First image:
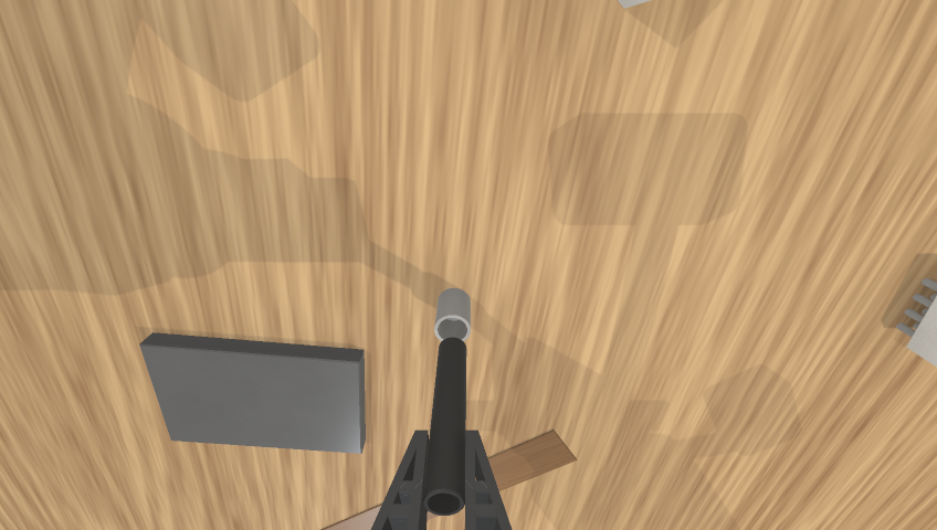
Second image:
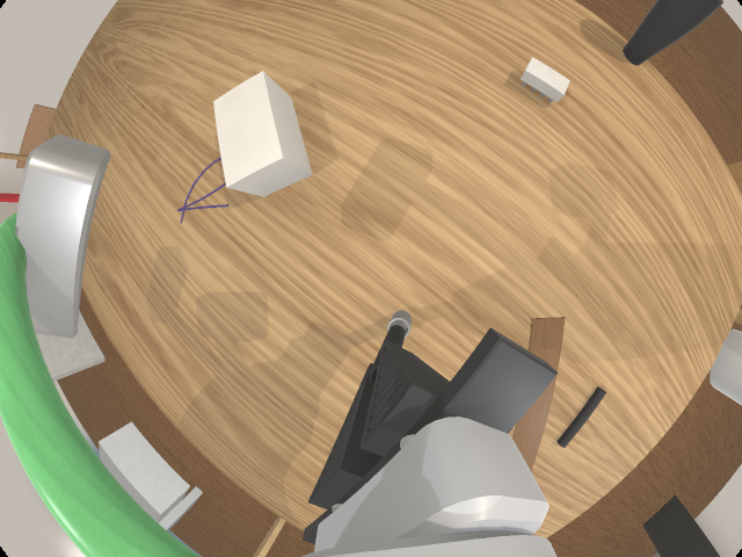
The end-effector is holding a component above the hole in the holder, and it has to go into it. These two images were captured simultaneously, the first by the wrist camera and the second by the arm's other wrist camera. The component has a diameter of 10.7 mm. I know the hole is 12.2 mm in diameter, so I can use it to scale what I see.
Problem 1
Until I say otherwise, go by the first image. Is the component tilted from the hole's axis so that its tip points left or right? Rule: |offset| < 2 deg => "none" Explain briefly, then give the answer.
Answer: Tip at (452, 348)
50 mm back along its center line: (446, 465)
If it were straight, that would be at (446, 465)
The difference has a component of 0.3 px left
At about 3.67 px/mm, that's 0.3 / 3.67 = 0.1 mm
Its back end leans asin(0.1 / 50) = 0° that way
Answer: none
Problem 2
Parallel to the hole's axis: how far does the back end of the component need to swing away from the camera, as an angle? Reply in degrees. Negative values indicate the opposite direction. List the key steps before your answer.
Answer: If it were straight, the component would be seen about 39° from end-on
It's seen about 39° from end-on
Its back end leans 39 - 39 = 0°
Answer: 0
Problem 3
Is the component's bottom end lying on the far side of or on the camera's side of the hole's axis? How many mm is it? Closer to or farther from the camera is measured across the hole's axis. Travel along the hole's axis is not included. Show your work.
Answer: The first image: tip at (452, 348), hole at (452, 330)
The second image: tip at (396, 333), hole at (398, 328)
Let g be the gap along the axis, d the offset away from the first image's camera, and s the offset to the right in the first image
s ≈ 0.5 mm
In the first image it looks 6.9 mm out along the axis: 0.59 g + 0.81 d = 6.9
In the second image it looks -0.4 mm across the axis (right is positive): 0.95 d + 0.32 s = -0.4
Solving: g = 12.5 mm, d = -0.6 mm
Answer: Camera's side, 0.6 mm
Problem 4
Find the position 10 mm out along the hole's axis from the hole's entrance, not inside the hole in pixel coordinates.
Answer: (451, 345)
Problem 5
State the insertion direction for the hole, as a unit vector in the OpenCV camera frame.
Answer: [0.00, -0.46, 0.89]
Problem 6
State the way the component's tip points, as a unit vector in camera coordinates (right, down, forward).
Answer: [0.00, -0.46, 0.89]
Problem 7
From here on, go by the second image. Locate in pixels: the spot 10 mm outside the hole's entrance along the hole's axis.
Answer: (397, 333)
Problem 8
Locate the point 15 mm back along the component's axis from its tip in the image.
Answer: (393, 341)
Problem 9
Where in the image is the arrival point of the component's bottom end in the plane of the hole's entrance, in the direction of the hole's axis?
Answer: (398, 327)
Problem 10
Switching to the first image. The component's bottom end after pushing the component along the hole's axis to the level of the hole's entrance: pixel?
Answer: (453, 329)
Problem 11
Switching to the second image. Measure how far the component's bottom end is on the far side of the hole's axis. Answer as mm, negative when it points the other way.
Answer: -0.6
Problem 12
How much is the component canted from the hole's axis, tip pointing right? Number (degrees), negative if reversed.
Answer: 0
